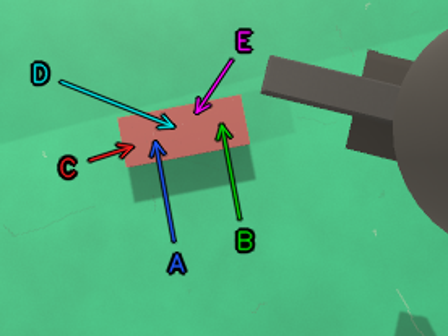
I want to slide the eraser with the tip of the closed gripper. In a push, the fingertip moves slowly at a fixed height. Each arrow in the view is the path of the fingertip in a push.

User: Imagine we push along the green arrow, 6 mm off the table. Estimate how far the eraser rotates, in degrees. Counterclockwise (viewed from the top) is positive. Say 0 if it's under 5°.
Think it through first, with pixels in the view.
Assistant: The push goes from (239, 218) to (221, 125).
In the view, it goes mostly up.
The center of mass is at (184, 131).
The push's line passes right of the center of mass.
Pushing up, right of the center of mass, turns it counterclockwise.
Answer: 31
